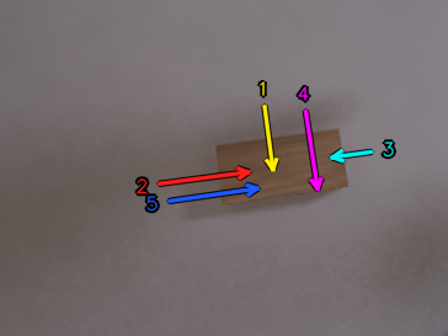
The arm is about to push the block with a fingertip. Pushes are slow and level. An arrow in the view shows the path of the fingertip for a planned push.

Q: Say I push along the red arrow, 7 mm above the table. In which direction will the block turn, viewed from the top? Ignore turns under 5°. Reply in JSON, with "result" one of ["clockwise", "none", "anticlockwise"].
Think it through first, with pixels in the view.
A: The push goes from (159, 183) to (248, 172).
In the view, it goes mostly right.
The center of mass is at (281, 167).
The push's line passes through the center of mass.
Pushing right, through the center of mass, slides it with almost no turn.
Answer: {"result": "none"}
